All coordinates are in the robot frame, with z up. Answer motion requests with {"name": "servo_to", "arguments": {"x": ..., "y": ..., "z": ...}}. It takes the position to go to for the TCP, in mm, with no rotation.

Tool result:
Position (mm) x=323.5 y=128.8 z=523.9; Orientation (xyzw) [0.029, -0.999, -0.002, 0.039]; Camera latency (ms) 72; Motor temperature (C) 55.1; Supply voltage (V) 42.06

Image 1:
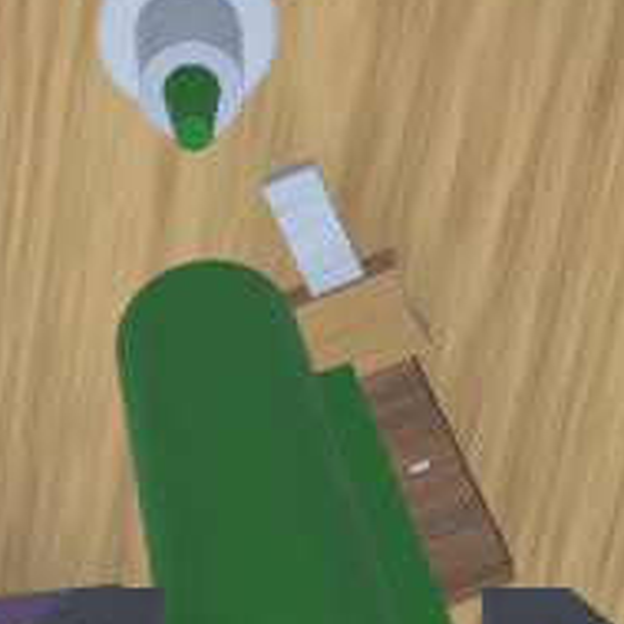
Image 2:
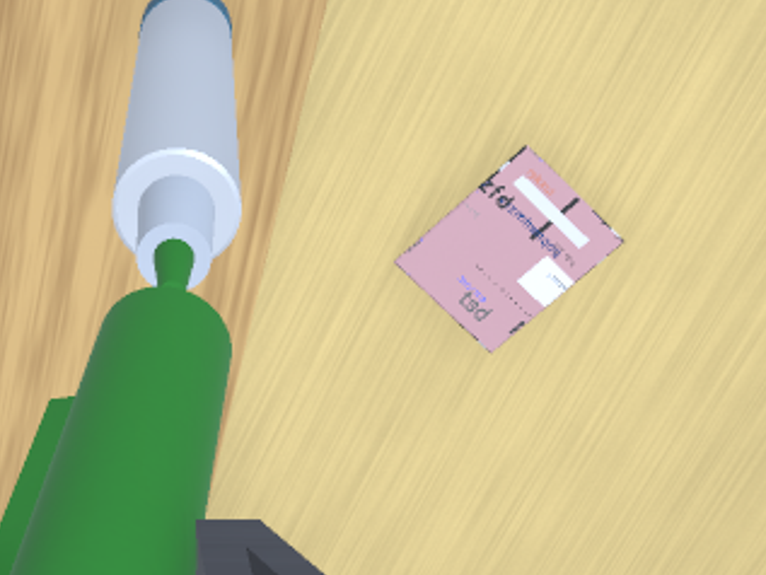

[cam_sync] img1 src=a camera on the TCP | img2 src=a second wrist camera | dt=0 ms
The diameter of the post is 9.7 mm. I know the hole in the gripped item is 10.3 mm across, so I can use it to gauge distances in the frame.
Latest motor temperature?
55.1 C
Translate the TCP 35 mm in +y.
{"name": "servo_to", "arguments": {"x": 323.5, "y": 163.8, "z": 523.9}}
